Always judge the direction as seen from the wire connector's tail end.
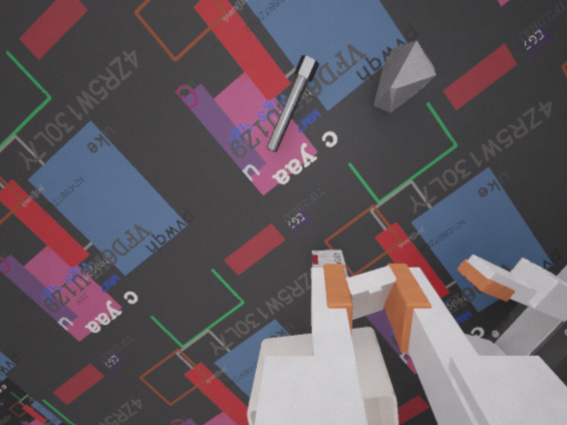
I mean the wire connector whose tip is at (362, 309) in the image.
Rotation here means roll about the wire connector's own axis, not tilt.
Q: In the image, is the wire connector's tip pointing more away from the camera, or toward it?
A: Away
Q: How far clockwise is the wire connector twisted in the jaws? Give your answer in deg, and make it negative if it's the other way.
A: -18
